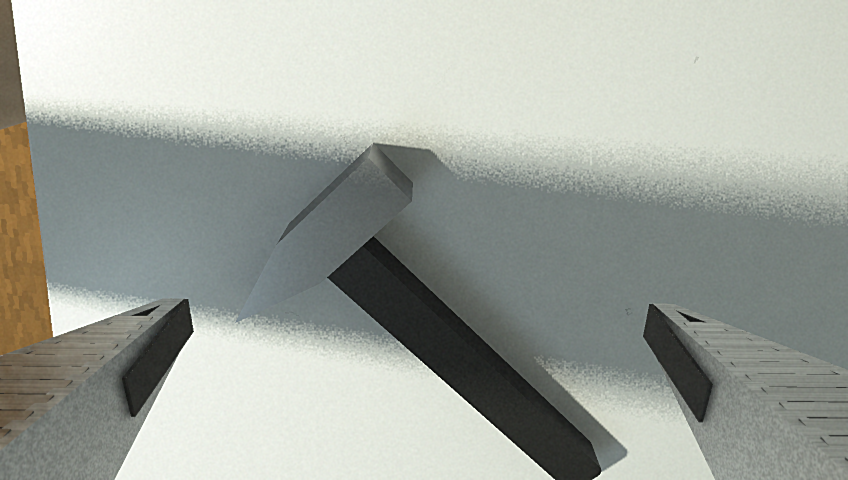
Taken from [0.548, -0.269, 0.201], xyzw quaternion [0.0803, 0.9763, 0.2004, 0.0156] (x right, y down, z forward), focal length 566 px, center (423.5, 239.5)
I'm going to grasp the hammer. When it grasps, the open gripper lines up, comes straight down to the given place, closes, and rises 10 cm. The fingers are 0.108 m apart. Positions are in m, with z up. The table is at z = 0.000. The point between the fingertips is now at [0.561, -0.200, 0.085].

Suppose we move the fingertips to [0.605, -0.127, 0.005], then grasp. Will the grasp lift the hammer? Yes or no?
No
